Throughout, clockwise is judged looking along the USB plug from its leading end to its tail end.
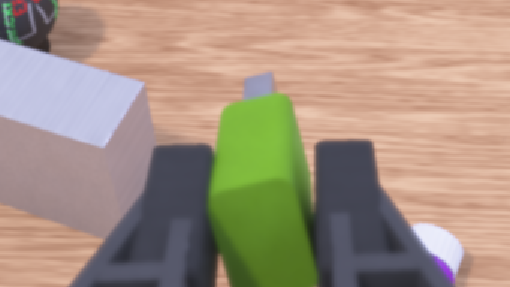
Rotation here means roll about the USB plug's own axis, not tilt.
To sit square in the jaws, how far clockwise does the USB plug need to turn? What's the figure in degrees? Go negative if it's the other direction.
-12.5
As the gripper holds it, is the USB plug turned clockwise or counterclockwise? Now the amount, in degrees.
12.5° clockwise
